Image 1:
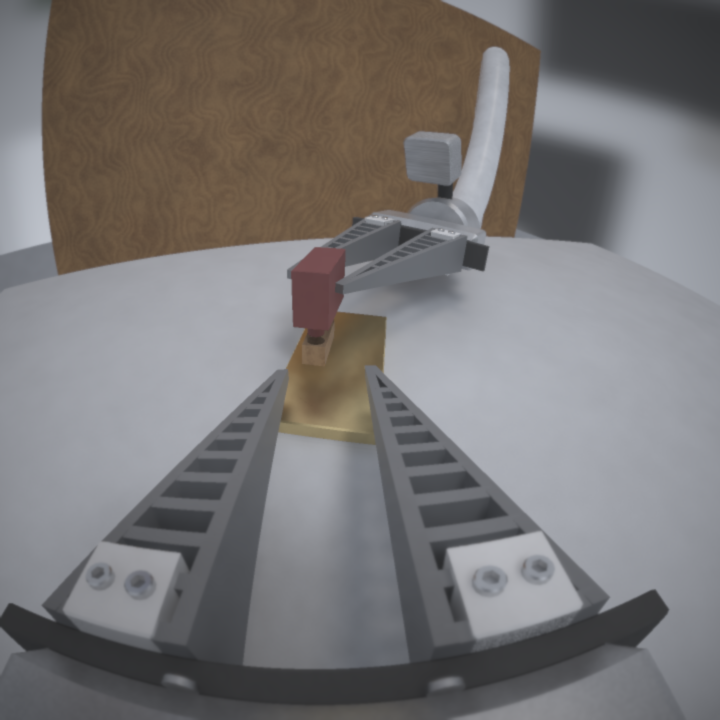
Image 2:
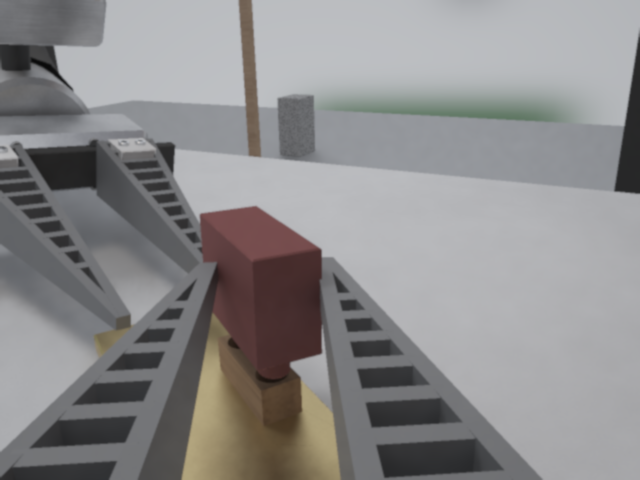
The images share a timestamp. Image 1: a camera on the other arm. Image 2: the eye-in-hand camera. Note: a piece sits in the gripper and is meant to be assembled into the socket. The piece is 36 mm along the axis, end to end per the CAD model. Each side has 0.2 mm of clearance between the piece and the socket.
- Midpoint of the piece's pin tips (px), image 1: [320, 324]
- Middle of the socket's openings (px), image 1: [319, 331]
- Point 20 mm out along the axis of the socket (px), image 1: [320, 295]
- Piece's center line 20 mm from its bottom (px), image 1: [320, 289]
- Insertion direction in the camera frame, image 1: [-0.08, 0.85, 0.51]
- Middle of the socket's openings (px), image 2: [256, 356]
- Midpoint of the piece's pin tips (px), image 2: [260, 353]
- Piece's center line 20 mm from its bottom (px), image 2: [257, 286]
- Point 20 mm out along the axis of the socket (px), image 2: [252, 291]
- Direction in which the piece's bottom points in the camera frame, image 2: [0.01, 0.94, 0.33]
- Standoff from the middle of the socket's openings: 2.3 mm
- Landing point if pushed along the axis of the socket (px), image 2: [260, 361]
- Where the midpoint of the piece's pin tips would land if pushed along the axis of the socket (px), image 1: [320, 328]
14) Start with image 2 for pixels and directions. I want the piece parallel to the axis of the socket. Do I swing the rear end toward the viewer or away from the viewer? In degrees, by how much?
1° toward
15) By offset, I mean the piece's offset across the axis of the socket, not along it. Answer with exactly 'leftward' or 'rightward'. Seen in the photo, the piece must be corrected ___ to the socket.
leftward
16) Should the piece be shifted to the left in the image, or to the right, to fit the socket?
It should be shifted to the left.
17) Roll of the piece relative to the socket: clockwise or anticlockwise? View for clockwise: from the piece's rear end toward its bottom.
Clockwise
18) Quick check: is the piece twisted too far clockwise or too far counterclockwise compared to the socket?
clockwise
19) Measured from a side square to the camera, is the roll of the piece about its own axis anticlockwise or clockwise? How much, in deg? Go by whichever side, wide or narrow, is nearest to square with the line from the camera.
20° anticlockwise
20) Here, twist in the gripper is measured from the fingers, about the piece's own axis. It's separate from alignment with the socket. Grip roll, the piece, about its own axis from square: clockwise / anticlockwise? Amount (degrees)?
24° anticlockwise
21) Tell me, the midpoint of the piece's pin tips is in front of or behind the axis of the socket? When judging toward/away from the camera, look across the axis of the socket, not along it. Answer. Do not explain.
In front
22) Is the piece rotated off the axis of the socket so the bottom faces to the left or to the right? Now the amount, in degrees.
1° left
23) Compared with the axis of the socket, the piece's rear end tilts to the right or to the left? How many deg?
1° right
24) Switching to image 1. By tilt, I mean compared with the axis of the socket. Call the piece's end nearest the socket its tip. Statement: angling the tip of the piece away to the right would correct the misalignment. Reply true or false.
false
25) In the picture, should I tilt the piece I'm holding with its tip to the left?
Yes
